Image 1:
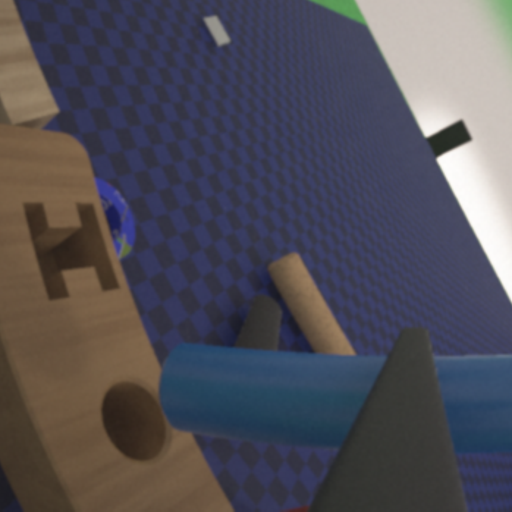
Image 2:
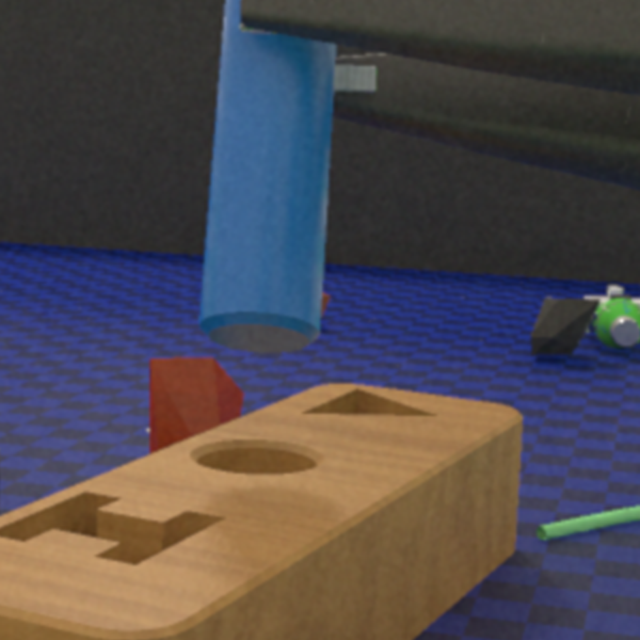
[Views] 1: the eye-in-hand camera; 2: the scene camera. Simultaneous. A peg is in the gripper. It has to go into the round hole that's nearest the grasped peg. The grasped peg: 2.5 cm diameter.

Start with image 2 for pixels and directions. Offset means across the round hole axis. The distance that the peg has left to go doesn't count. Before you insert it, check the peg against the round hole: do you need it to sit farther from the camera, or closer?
Farther
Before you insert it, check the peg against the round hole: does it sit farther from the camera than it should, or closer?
Closer
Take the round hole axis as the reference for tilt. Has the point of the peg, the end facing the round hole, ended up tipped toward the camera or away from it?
Toward the camera
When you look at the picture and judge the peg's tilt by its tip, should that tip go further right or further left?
The tip should go further right.
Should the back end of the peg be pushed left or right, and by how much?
Left, 2°
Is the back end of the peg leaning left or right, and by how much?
Right, 2°
